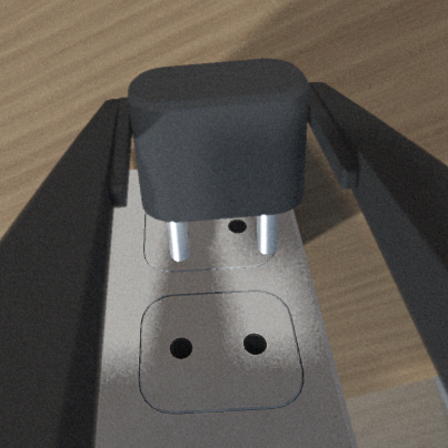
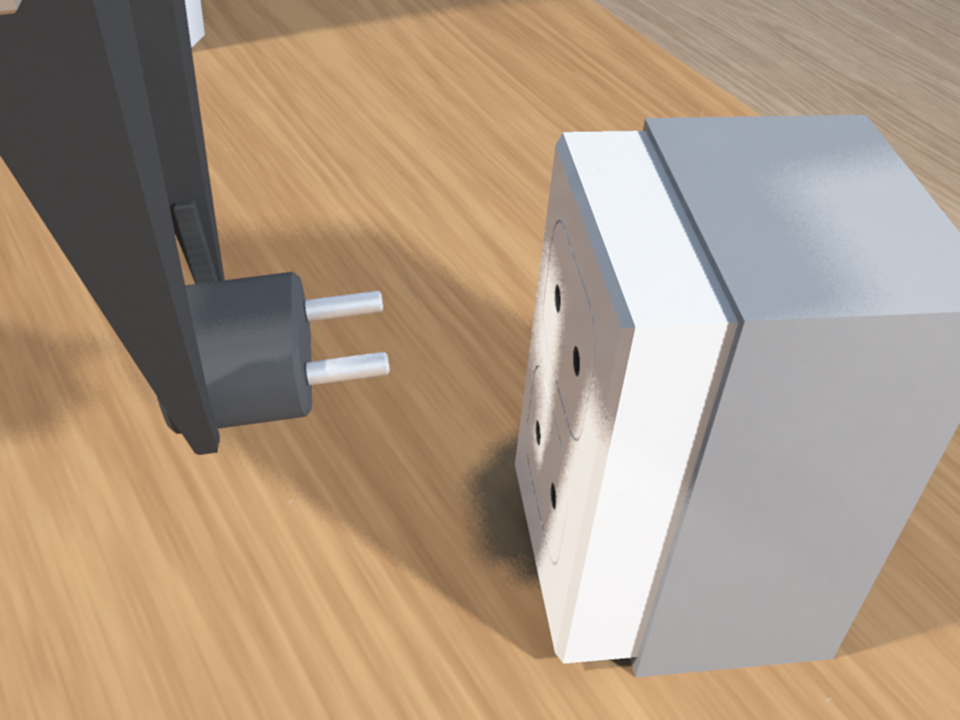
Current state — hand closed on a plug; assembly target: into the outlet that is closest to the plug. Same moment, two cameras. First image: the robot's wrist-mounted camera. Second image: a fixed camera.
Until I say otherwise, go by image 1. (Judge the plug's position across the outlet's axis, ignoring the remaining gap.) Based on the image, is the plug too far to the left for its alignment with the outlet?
No
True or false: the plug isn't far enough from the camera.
False
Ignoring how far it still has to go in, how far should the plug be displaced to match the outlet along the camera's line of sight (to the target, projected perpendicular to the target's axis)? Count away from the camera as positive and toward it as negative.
-1 mm
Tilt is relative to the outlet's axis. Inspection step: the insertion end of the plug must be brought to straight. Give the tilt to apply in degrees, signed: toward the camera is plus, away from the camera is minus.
-6.9°
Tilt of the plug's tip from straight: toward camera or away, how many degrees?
Toward, 6.9°
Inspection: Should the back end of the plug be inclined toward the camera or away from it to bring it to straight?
The back end should be inclined 6.9° toward the camera.
